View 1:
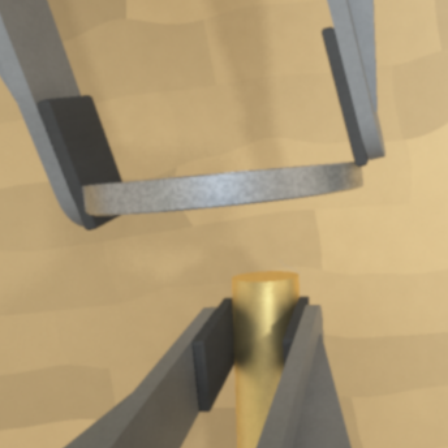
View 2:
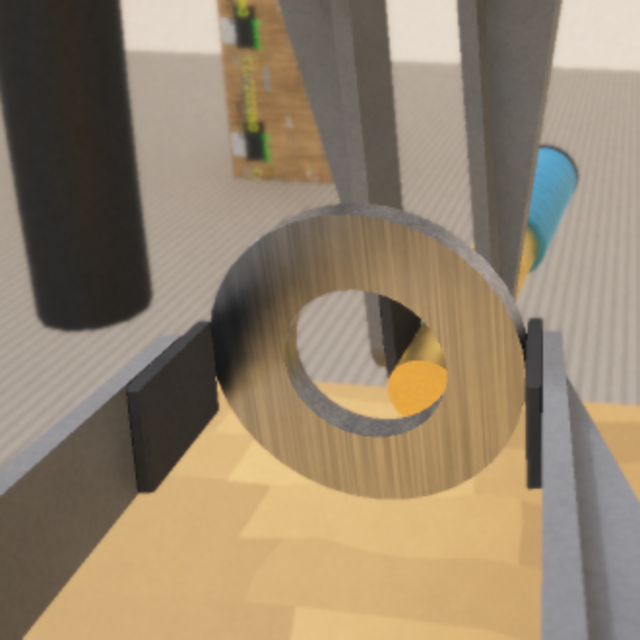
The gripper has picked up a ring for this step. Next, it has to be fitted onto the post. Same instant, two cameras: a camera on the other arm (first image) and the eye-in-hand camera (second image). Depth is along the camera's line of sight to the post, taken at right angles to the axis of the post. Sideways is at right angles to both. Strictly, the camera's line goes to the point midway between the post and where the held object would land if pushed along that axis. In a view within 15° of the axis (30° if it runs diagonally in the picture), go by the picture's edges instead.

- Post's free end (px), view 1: (265, 276)
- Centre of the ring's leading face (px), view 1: (233, 197)
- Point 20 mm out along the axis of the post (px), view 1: (263, 185)
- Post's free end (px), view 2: (425, 395)
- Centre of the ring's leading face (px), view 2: (374, 349)
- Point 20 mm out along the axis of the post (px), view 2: (384, 471)
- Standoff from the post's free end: 18.0 mm
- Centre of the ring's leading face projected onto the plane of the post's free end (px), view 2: (415, 290)
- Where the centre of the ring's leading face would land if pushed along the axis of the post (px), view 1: (236, 295)
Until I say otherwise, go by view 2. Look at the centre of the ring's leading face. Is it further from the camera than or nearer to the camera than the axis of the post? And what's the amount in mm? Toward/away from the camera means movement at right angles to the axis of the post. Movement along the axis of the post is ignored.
18.4 mm nearer
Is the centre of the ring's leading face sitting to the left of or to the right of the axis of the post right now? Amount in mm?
11.1 mm left
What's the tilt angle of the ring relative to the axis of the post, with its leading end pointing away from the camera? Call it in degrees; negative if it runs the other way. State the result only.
4
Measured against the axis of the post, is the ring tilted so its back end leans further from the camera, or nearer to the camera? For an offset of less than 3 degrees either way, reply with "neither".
Nearer
